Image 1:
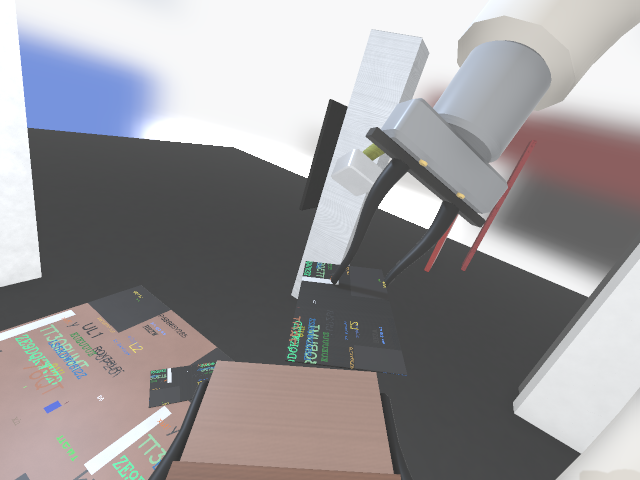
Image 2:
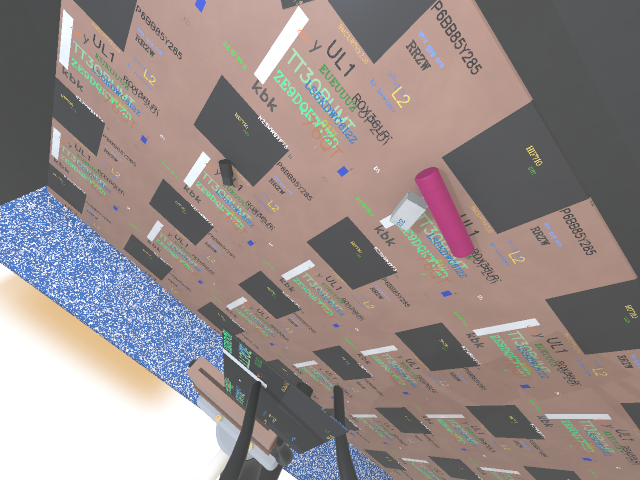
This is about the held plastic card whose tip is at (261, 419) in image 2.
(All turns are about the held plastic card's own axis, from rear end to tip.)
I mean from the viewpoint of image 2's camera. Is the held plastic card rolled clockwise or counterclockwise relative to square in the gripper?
Clockwise
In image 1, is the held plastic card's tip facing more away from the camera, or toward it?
Toward
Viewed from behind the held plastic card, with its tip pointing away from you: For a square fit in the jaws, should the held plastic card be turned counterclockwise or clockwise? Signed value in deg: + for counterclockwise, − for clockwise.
31.6
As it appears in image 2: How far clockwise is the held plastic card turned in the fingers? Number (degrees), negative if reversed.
31.6
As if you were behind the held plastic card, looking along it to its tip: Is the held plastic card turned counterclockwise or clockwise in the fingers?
Clockwise
